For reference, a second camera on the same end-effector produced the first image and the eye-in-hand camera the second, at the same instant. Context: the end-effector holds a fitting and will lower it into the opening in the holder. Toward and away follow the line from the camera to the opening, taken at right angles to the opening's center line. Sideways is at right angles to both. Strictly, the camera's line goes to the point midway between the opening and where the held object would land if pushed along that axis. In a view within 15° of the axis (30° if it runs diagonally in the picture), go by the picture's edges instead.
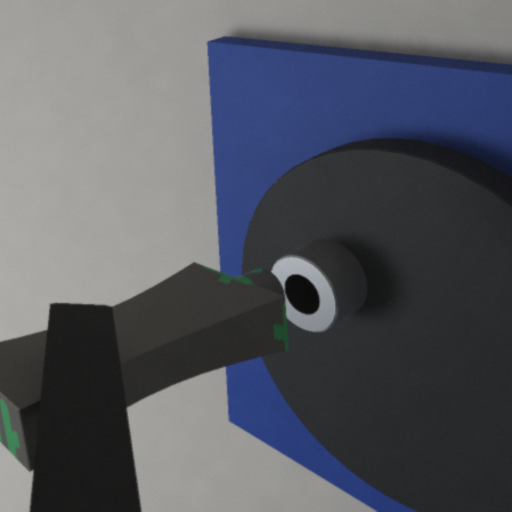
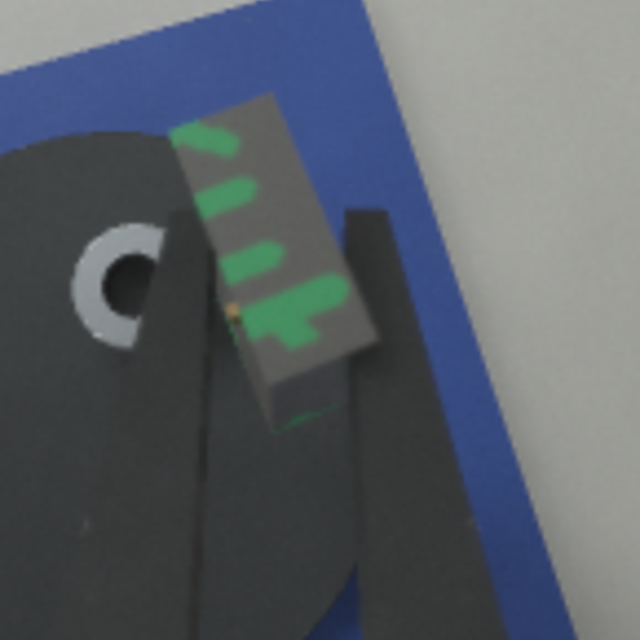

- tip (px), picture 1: (268, 290)
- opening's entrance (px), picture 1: (301, 294)
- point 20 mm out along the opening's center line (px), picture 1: (241, 330)
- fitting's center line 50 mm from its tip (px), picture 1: (33, 389)
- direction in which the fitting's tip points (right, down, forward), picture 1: [0.85, -0.27, 0.45]
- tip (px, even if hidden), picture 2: (273, 334)
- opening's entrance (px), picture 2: (134, 285)
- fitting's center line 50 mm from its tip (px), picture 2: (270, 251)
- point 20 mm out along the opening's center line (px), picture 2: (115, 272)
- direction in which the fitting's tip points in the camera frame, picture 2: [0.00, 0.38, 0.92]
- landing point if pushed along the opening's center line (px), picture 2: (277, 343)
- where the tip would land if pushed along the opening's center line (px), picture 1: (358, 239)
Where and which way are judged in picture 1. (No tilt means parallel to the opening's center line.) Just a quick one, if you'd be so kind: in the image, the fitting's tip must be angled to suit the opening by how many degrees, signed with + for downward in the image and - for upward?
-5°
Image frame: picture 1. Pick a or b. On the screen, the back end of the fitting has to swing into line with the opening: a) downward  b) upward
a
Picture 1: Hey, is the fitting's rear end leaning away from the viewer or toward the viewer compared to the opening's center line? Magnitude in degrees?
away, 2 degrees
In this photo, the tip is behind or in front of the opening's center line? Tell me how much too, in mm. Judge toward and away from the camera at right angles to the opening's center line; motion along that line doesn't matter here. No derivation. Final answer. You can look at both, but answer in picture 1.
in front, 23.1 mm
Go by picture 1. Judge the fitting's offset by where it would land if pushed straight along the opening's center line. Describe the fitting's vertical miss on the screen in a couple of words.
Too far up
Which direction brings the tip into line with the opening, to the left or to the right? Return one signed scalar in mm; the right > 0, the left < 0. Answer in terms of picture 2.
-21.8
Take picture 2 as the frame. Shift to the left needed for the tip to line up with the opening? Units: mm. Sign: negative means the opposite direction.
+21.8
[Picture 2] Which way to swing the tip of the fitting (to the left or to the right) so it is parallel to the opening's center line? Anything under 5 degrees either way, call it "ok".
ok
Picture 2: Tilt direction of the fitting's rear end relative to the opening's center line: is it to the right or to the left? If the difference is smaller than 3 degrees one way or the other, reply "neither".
neither
